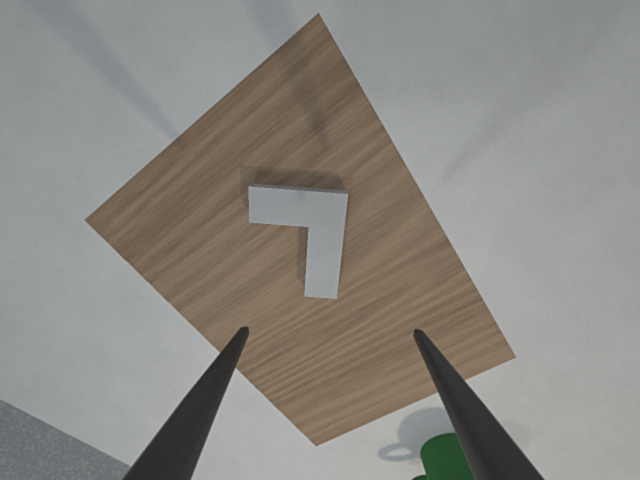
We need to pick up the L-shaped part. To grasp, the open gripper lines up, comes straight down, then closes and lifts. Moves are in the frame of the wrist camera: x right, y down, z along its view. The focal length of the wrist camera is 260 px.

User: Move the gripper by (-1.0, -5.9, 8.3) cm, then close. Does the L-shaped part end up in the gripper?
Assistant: Yes

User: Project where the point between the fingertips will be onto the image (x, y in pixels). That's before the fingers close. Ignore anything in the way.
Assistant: (315, 229)
